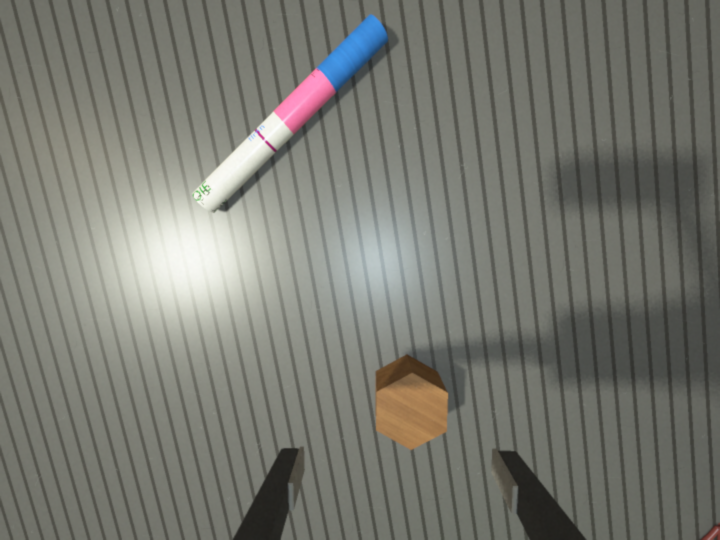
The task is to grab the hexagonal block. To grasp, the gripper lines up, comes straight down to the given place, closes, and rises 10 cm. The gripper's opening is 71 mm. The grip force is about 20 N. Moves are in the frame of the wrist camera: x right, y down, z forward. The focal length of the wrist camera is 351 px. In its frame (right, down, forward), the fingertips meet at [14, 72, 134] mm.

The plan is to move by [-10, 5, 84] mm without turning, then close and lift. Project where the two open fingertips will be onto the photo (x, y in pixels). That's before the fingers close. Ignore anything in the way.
[310, 393] and [424, 394]

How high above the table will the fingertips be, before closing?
11 mm

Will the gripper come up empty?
Yes.

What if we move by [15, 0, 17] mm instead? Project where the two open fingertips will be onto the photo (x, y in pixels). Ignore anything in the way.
[345, 437] and [511, 439]

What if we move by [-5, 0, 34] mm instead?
[305, 420] and [454, 421]

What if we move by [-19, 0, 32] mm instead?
[276, 421] and [425, 422]
